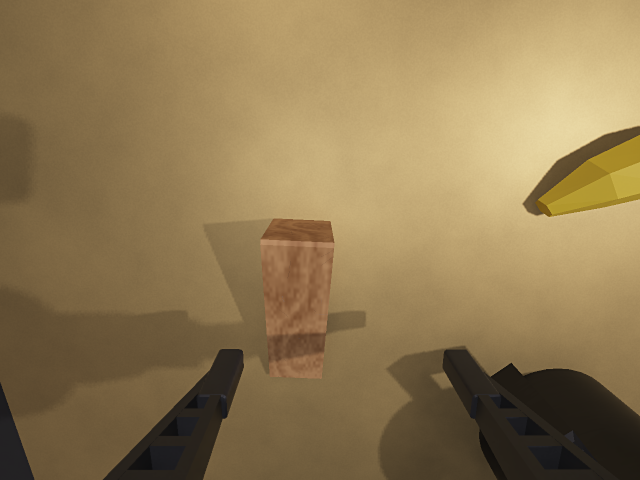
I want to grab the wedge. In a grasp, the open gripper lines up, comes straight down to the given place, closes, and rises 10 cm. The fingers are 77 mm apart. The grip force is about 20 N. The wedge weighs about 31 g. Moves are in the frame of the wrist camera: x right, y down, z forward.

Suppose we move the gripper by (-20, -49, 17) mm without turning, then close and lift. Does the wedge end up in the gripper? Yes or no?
Yes

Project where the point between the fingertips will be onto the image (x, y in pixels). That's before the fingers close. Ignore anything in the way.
(294, 232)

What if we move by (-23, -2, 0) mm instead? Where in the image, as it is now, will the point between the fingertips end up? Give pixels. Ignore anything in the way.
(284, 354)

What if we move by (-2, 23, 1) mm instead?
(336, 416)
